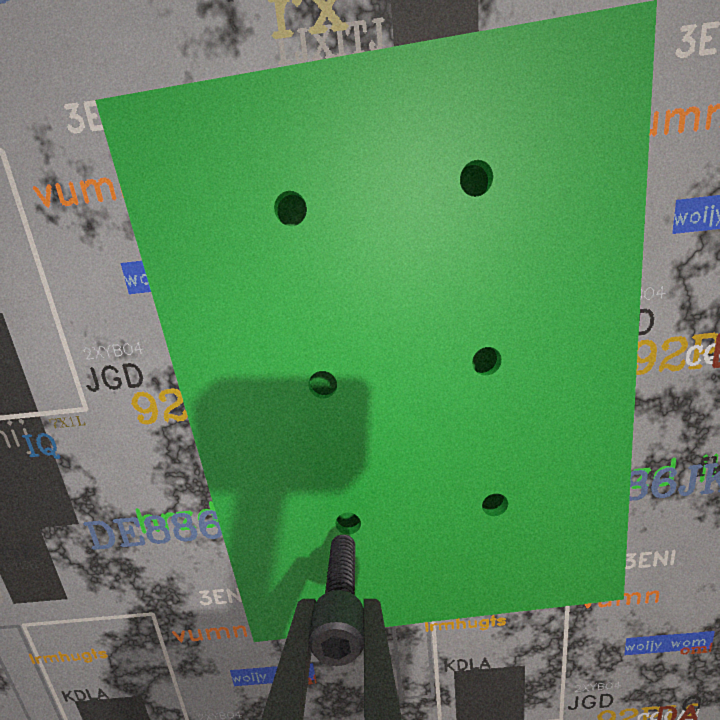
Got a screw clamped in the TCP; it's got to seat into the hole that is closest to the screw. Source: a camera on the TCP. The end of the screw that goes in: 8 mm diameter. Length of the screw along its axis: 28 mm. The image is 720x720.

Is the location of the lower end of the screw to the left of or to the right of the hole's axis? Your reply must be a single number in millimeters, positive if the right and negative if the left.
-1.2
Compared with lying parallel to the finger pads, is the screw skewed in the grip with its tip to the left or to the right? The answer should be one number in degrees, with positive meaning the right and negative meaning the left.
0
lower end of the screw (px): (343, 544)
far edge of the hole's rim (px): (347, 534)
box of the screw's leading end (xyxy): [331, 533, 355, 554]
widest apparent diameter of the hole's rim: 26 px
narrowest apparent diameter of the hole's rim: 22 px
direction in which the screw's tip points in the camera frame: [0.00, -0.21, 0.98]
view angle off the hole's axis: 42 degrees
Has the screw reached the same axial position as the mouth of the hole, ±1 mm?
no
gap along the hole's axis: 8.0 mm
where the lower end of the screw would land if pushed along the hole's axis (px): (344, 524)
